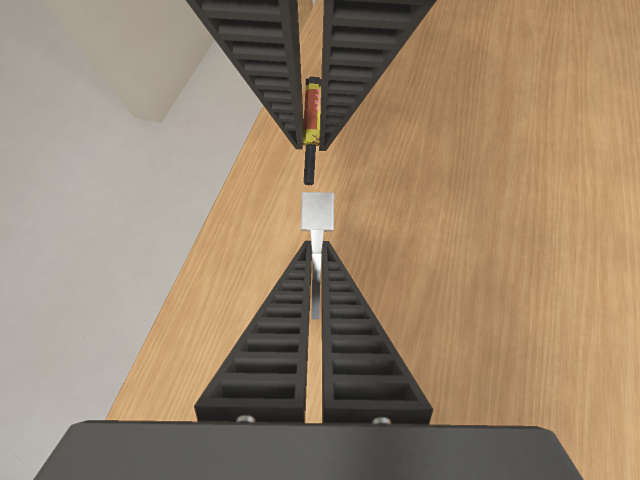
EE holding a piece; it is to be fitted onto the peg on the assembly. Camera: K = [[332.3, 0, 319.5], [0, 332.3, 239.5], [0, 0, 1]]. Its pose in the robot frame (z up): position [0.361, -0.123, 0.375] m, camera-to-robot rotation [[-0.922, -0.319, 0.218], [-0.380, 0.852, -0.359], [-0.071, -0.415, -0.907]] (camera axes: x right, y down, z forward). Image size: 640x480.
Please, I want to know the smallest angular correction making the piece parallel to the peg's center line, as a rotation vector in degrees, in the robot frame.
[1, -1, -2]

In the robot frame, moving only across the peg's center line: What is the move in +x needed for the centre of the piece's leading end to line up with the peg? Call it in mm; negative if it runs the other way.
5

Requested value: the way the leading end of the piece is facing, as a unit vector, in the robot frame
[0.31, -0.87, 0.37]

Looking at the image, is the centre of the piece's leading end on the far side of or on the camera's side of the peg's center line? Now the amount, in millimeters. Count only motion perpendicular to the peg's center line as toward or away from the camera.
Unclear from this view: probably between 10 mm to the camera's side and 1 mm to the far side. I'd look again from closer, or from another side.

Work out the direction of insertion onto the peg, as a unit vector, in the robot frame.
[0.28, -0.89, 0.36]

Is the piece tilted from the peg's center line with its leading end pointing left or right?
left

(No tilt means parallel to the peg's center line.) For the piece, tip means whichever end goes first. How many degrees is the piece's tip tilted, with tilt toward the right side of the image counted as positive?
-2°

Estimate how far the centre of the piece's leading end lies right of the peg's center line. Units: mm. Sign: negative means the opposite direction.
5

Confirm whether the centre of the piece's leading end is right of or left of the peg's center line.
right
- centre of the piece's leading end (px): (317, 195)
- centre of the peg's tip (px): (308, 185)
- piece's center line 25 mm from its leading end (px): (316, 240)
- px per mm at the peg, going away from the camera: 0.4
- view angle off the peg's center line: 78°
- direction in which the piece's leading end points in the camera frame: [0.02, -1.00, 0.05]
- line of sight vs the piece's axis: 80°
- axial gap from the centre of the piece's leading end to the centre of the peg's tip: 5 mm
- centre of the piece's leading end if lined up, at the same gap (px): (308, 194)
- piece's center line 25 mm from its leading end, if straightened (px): (315, 240)
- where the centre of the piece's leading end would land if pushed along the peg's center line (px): (318, 185)
